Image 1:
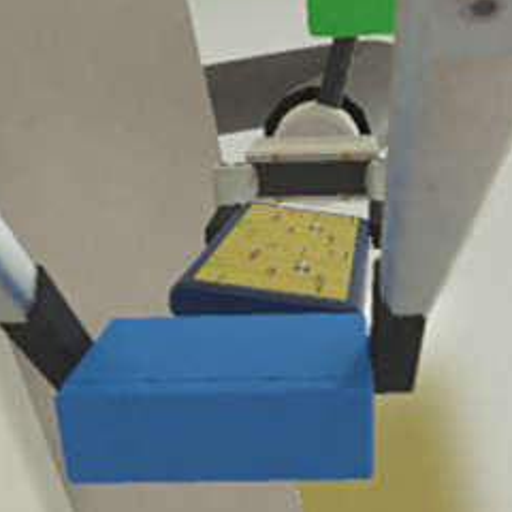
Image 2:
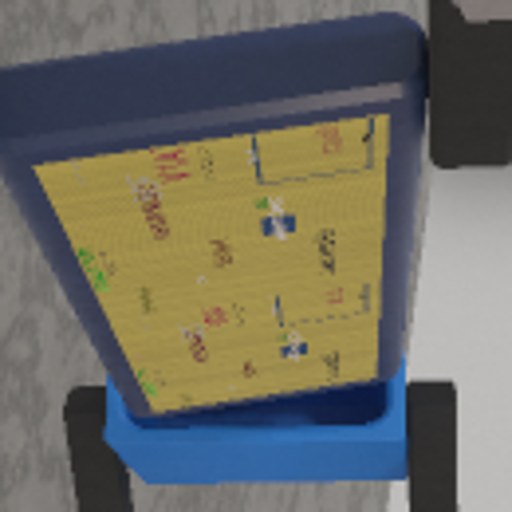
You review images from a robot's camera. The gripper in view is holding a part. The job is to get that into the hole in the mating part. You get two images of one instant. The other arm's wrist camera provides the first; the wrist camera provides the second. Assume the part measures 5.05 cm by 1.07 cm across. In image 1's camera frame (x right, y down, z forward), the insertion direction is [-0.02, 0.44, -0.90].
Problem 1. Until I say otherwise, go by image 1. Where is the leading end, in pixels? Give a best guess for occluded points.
(265,314)

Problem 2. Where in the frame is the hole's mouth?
(240,354)

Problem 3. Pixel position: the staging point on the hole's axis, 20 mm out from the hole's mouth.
(248,326)

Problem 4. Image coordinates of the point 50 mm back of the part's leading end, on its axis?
(285,268)

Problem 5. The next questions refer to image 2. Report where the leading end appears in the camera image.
(262,373)

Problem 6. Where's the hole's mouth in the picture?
(254,394)

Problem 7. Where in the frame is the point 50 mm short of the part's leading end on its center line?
(244,287)

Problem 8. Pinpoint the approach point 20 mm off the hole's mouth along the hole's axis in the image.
(243,370)

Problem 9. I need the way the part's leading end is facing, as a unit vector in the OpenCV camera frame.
[0.00, 0.32, 0.95]

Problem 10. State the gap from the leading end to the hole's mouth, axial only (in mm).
24.2 mm

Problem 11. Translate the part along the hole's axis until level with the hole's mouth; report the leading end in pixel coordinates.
(275,403)

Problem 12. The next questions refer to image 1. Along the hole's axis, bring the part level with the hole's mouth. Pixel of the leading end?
(257,346)

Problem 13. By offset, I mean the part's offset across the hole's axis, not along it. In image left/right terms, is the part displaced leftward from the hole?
No

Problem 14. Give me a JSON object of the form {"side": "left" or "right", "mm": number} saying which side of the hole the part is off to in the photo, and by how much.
{"side": "right", "mm": 3.3}

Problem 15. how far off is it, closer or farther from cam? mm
closer, 2.8 mm

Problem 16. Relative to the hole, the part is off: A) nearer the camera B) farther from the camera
A

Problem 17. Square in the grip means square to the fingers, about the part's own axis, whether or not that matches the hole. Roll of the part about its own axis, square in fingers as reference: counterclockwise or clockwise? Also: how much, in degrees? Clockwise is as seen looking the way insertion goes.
Counterclockwise, 9°

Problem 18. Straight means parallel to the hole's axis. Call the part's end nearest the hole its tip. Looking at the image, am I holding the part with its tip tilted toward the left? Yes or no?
Yes

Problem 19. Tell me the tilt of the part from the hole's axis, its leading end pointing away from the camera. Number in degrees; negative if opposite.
-1

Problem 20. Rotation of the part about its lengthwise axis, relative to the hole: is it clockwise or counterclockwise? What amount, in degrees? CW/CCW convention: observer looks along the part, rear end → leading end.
Counterclockwise, 9°

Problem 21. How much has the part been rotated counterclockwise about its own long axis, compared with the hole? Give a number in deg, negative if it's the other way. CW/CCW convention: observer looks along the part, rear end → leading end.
9
